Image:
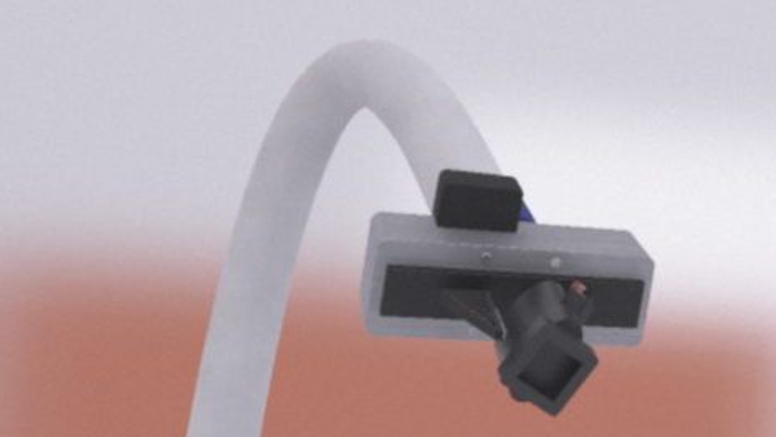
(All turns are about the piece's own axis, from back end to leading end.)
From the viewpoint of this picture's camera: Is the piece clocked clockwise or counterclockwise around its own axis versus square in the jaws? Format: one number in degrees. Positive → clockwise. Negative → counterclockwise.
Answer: 30.0

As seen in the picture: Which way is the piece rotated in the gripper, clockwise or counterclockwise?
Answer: clockwise

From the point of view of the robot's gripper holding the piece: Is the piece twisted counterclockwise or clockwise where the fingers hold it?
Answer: counterclockwise
